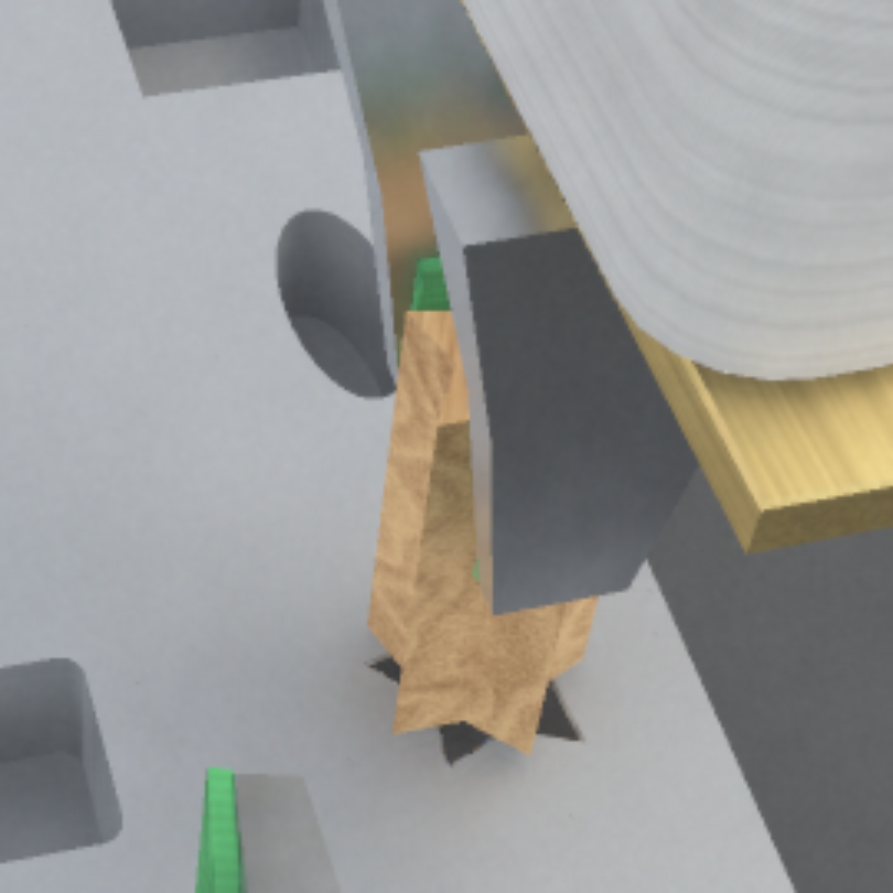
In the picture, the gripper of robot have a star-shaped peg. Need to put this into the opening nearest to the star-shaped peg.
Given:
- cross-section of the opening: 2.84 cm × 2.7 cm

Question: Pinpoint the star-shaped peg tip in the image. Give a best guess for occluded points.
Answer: (470, 670)

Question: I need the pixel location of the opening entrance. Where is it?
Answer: (485, 673)

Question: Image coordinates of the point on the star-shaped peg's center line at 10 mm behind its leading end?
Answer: (479, 622)

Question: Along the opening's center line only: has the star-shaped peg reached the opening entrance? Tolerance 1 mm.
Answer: yes

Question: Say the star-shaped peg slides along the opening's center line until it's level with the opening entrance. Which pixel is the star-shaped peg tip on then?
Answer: (469, 673)

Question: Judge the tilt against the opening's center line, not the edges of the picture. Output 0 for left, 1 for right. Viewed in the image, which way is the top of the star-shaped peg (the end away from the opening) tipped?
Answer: 0

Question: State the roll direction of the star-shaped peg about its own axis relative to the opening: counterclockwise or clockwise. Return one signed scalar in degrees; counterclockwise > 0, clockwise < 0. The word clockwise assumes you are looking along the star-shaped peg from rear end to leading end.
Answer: -24

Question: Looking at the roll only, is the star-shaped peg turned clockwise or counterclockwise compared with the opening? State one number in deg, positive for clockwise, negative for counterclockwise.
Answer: 24

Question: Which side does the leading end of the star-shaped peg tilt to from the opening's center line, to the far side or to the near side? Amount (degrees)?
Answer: 2° to the near side

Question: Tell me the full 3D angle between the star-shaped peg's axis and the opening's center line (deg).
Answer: 3
